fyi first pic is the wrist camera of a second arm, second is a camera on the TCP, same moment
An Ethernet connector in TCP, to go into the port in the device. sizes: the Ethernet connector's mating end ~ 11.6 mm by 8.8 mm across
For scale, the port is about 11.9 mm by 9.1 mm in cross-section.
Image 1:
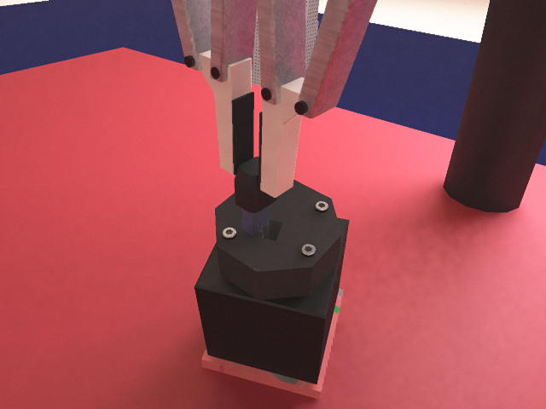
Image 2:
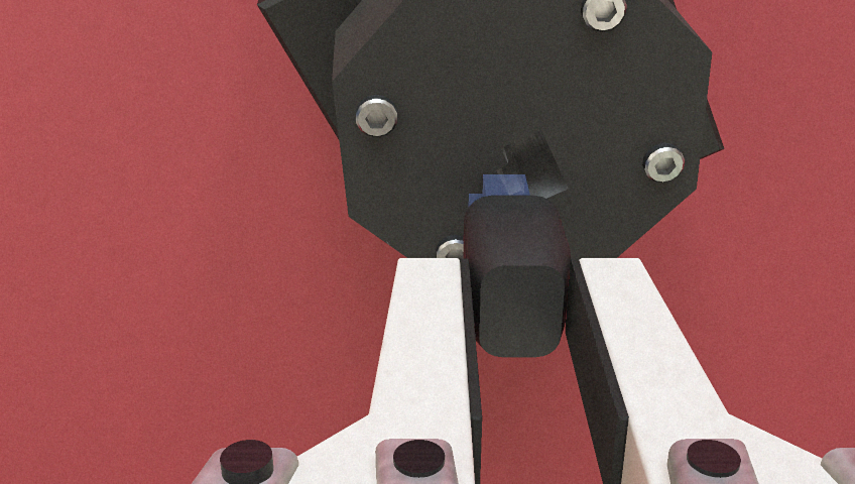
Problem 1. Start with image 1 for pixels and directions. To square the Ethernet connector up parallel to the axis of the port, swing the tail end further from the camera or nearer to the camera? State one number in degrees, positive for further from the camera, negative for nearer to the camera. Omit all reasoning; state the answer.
-7

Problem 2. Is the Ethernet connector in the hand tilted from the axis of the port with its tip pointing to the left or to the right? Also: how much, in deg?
2 degrees left

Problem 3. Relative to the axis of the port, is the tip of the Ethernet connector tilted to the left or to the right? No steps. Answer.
left

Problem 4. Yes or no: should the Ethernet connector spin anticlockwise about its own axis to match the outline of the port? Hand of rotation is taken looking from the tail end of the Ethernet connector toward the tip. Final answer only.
yes
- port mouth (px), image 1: (272, 230)
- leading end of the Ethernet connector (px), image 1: (255, 226)
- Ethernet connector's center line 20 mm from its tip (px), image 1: (256, 191)
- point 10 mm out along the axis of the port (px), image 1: (272, 215)
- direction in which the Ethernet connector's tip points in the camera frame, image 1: [-0.03, 0.80, 0.61]
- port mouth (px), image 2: (535, 168)
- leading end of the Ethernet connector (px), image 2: (502, 207)
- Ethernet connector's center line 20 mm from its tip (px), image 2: (512, 265)
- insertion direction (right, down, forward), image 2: [-0.06, -0.54, 0.84]
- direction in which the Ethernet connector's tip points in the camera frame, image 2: [0.00, -0.44, 0.90]
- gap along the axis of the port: 2.8 mm
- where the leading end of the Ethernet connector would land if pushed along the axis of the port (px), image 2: (500, 198)
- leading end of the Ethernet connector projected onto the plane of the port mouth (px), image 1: (256, 230)

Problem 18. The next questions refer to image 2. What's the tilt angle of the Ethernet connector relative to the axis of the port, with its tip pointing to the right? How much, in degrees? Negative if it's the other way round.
1
